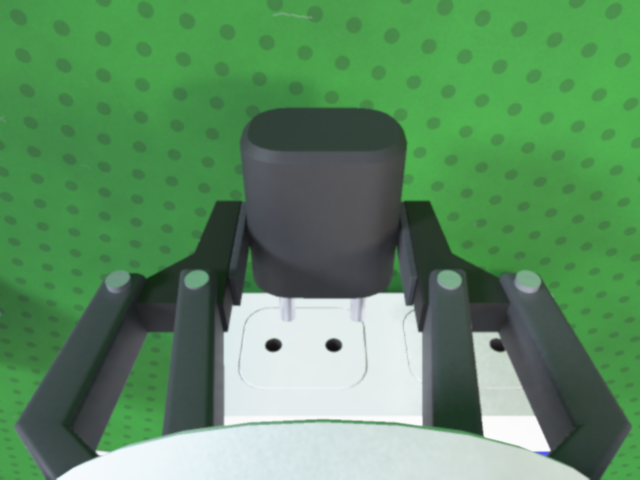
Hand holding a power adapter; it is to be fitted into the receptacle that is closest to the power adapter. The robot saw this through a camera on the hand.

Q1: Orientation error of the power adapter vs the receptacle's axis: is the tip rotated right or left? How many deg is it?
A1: Left, 0.4°

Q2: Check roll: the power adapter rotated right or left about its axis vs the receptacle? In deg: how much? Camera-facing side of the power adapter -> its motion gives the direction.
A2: 0.0°

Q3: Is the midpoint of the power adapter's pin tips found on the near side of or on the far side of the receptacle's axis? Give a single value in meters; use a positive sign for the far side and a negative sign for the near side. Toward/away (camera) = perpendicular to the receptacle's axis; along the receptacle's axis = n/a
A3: -0.008

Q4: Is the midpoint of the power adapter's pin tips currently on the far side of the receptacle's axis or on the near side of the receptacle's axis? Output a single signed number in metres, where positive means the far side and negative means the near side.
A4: -0.008

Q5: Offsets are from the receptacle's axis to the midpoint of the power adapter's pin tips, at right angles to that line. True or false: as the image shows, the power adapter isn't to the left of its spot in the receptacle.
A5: True

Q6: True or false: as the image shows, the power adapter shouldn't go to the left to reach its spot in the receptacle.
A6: False

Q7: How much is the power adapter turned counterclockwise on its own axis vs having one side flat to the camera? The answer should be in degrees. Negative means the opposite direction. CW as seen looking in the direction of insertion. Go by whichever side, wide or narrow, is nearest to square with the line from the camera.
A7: 0.2

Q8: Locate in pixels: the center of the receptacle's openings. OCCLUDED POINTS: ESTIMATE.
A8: [303, 345]

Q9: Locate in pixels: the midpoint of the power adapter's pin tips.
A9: [322, 317]

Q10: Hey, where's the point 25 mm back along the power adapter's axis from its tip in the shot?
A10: [322, 245]

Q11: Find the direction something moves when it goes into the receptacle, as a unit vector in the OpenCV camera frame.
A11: [0.00, 0.74, 0.67]

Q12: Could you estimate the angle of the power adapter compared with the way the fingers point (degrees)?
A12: 95.4°

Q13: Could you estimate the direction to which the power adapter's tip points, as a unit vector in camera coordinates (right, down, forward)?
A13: [0.00, 0.80, 0.60]

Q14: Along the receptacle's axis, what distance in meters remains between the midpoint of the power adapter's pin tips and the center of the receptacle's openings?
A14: 0.023 m

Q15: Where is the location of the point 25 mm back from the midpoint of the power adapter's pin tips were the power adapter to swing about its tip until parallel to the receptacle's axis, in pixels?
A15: [322, 251]

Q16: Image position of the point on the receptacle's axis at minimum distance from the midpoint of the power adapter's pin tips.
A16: [301, 296]

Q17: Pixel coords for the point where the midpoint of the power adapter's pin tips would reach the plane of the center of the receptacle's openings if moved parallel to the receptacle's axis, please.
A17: [322, 366]

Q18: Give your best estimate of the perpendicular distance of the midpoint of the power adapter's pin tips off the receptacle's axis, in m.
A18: 0.010 m
